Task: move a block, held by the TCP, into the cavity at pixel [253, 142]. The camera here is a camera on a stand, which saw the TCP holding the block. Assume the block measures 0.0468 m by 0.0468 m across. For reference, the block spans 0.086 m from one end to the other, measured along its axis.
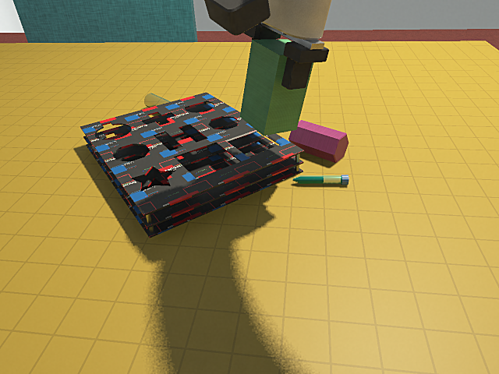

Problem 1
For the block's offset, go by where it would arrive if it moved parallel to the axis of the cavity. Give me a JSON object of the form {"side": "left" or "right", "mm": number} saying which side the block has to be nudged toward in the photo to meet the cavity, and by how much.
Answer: {"side": "left", "mm": 18.1}

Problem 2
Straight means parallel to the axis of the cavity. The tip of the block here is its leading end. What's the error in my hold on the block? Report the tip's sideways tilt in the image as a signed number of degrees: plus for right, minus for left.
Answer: -11°

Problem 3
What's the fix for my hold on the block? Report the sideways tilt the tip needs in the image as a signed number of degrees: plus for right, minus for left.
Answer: 11°

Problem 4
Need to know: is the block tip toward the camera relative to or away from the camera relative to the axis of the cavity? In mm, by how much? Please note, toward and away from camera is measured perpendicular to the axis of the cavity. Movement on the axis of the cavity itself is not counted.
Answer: Hard to tell from this view: somewhere between 32.0 mm toward and 21.0 mm toward. A closer look or another angle would help.

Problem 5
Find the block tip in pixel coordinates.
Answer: (268, 123)

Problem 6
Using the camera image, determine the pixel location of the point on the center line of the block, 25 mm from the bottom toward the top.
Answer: (272, 102)

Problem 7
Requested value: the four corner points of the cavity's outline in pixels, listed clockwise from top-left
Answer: (227, 140), (257, 130), (280, 143), (248, 156)

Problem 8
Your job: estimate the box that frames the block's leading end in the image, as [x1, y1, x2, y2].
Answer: [239, 112, 296, 136]

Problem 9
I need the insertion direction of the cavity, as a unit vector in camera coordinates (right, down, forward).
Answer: [0.04, 0.82, 0.57]

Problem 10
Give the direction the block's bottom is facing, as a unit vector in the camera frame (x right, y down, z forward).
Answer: [-0.16, 0.81, 0.57]

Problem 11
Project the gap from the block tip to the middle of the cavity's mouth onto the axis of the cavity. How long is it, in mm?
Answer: 39.6 mm

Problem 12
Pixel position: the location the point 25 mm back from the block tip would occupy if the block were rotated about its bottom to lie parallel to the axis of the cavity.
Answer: (267, 102)

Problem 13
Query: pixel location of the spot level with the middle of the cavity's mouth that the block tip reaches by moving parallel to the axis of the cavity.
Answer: (268, 153)
